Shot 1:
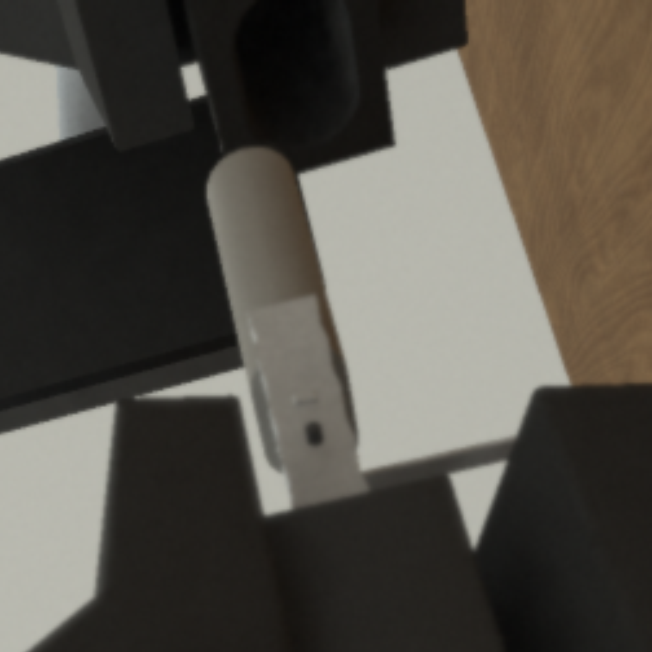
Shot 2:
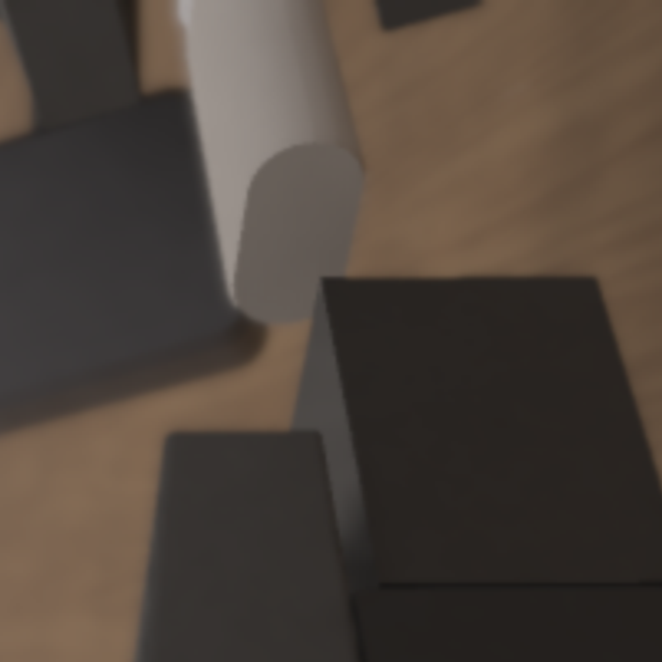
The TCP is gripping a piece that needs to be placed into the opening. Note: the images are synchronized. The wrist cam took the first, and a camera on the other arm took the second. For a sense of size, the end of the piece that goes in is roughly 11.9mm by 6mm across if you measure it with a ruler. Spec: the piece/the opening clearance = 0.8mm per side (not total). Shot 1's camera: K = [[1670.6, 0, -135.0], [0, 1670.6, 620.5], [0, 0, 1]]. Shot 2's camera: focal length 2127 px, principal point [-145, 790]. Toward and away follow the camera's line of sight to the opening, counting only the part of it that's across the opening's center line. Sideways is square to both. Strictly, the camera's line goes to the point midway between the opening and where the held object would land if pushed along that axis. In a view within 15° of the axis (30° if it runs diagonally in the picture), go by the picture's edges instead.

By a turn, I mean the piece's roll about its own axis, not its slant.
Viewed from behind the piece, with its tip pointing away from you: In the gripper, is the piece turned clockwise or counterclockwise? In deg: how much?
Counterclockwise, 17°
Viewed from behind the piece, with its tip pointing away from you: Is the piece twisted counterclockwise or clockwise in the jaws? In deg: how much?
Counterclockwise, 17°
